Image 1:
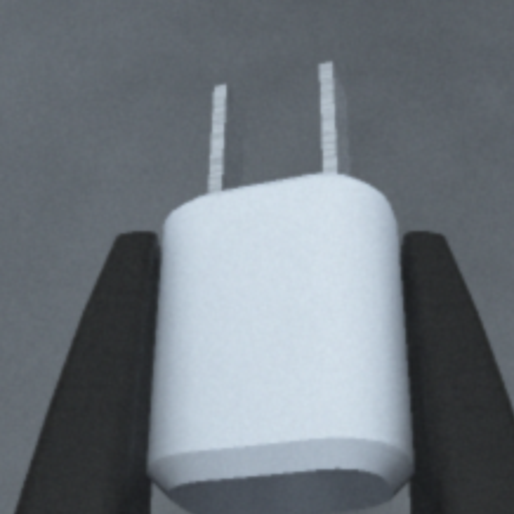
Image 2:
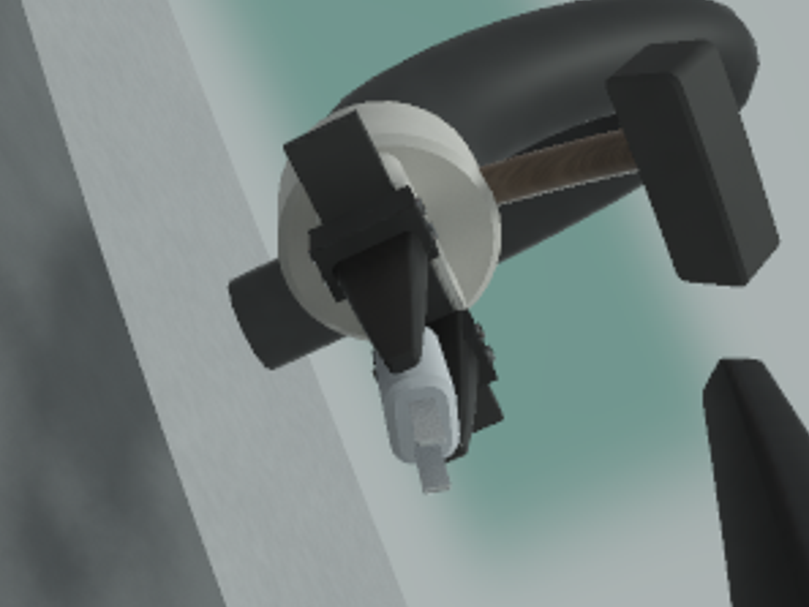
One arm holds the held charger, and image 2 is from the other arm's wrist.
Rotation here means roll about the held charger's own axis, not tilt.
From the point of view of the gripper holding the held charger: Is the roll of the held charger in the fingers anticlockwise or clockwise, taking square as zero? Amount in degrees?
anticlockwise, 17.3°
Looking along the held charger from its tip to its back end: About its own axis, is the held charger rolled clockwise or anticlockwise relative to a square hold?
clockwise
